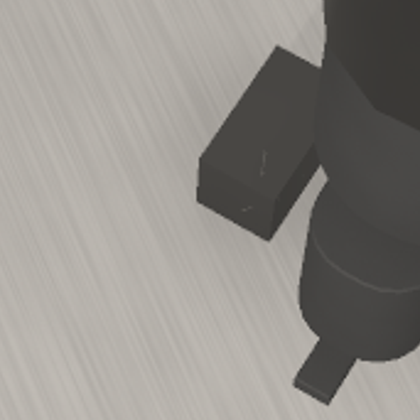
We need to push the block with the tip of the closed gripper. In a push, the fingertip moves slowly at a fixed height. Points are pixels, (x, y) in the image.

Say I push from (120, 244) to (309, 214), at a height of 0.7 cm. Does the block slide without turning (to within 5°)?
No
